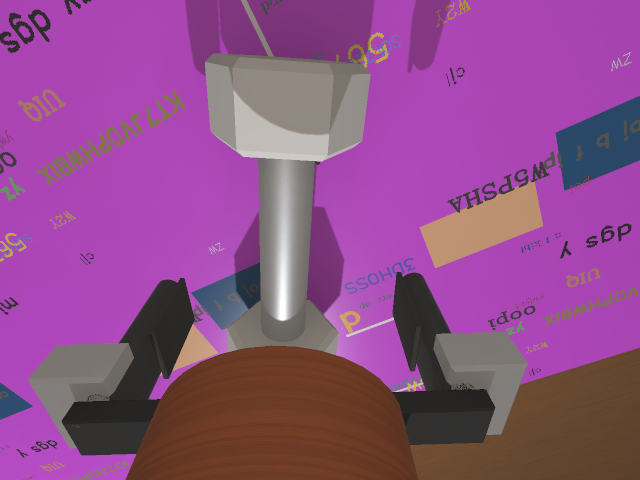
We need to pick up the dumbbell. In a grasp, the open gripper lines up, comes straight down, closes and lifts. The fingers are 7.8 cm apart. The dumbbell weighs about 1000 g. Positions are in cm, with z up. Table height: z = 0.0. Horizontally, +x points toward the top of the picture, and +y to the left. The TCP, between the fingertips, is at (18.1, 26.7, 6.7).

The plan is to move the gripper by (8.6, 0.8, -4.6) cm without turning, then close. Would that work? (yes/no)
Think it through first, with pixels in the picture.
Open fingertips: (166, 41) and (371, 36)
Their height above the table: 2.0 cm
Way in: clear.
The fingers overlap it by 3.4 cm from their tips.
They only catch its edge, so the first finger pushes it aside.
Answer: no

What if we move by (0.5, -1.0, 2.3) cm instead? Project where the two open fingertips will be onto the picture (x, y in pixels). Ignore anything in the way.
(196, 330) and (441, 323)

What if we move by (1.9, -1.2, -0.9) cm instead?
(219, 242) and (425, 237)

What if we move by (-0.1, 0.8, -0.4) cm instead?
(172, 295) and (370, 290)

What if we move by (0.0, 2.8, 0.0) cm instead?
(115, 299) and (320, 294)

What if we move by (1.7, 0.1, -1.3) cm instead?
(191, 243) and (389, 237)

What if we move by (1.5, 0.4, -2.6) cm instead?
(193, 232) and (376, 227)

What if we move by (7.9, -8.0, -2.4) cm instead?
(409, 63) and (638, 58)
